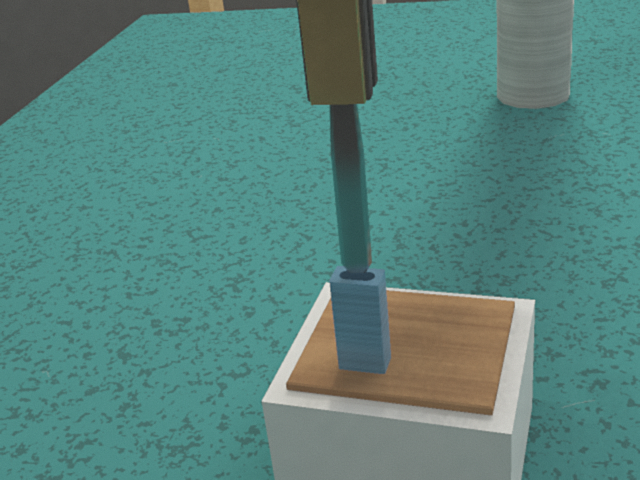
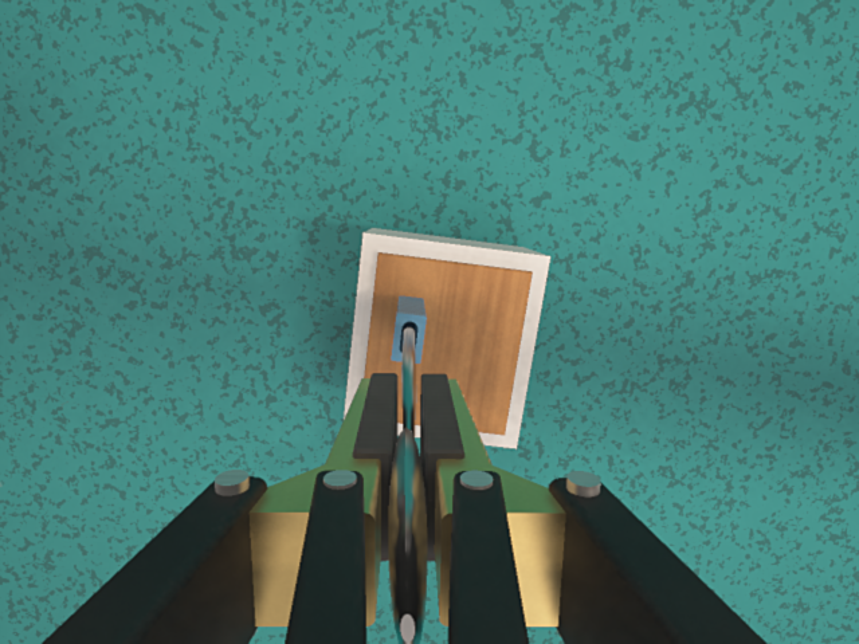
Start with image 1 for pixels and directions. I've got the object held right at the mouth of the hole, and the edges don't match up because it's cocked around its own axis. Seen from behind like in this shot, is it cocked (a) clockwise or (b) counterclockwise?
b

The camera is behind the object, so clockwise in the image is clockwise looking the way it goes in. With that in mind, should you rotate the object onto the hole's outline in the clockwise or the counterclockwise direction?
Rotate it in the clockwise direction.
